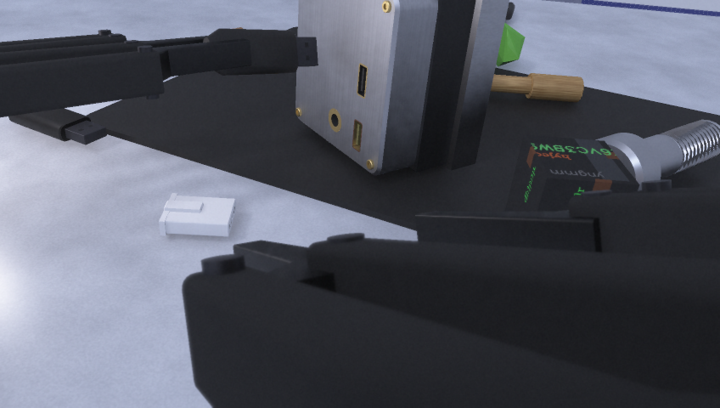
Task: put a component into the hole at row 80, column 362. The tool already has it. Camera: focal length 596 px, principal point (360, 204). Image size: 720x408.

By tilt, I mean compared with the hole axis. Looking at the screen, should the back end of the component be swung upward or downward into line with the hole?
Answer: downward
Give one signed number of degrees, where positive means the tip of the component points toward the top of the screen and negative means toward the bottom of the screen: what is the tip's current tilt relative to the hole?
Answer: -5
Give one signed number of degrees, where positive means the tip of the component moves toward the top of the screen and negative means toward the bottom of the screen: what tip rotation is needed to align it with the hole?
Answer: 5
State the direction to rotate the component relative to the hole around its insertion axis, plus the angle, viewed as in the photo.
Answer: clockwise, 21°
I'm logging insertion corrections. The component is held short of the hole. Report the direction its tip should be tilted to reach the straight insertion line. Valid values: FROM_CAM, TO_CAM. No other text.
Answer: TO_CAM
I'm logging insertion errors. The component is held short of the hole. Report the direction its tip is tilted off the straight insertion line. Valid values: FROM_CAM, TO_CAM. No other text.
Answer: FROM_CAM
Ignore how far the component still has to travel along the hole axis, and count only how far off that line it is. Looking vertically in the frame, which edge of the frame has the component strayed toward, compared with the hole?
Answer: The top edge
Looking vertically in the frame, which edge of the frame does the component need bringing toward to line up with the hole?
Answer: The bottom edge
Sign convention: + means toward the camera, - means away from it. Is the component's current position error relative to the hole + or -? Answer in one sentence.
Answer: The error is -.
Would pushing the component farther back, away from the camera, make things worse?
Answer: Yes
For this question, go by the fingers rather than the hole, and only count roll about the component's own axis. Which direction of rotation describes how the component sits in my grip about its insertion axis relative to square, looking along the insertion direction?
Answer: Counterclockwise
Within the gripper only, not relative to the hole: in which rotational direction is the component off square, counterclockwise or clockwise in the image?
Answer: Counterclockwise
